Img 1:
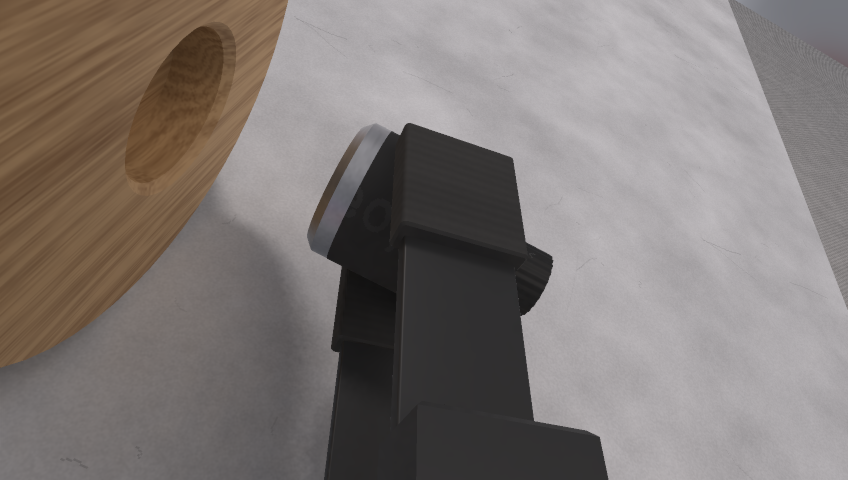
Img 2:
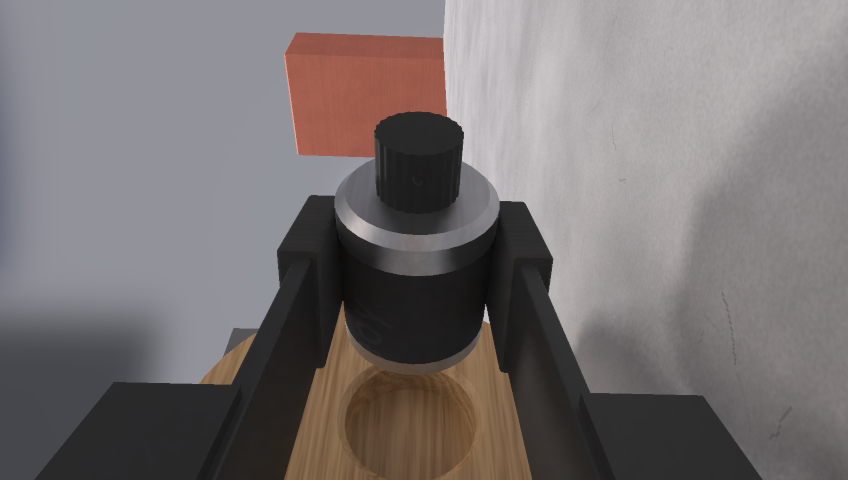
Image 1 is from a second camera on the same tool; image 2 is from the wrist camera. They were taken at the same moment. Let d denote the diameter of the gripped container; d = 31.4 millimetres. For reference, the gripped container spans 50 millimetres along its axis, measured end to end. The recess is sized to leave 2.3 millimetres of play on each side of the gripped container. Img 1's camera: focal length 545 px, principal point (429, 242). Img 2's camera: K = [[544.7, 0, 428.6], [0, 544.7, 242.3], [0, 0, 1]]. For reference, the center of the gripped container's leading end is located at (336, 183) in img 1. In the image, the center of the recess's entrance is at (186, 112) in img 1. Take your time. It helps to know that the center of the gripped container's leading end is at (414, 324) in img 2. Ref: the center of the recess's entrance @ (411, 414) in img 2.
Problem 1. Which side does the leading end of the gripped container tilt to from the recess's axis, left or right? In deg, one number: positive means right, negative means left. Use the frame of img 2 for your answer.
0
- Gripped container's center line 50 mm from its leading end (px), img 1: (533, 284)
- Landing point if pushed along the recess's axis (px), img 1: (191, 108)
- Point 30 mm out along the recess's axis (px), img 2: (413, 343)
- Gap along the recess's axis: 34 mm
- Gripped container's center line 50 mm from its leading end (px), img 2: (419, 133)
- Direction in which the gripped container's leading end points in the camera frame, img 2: [-0.04, 0.76, 0.64]
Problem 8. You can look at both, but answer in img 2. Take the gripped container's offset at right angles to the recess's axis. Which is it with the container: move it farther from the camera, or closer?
Move it closer to the camera, 2 mm.
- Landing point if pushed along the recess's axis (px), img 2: (411, 408)
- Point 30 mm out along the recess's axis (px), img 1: (314, 178)
